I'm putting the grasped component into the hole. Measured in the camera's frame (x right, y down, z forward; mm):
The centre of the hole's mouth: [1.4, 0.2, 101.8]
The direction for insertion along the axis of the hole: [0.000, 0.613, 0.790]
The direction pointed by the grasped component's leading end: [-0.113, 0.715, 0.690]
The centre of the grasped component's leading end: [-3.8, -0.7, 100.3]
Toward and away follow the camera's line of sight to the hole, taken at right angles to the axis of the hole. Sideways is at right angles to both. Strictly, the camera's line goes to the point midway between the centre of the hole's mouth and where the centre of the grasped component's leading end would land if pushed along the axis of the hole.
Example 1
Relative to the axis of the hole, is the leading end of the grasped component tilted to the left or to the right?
left
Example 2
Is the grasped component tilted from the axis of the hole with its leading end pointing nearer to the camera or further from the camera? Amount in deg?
nearer, 8 degrees
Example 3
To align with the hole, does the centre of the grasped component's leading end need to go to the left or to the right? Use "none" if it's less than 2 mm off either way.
right
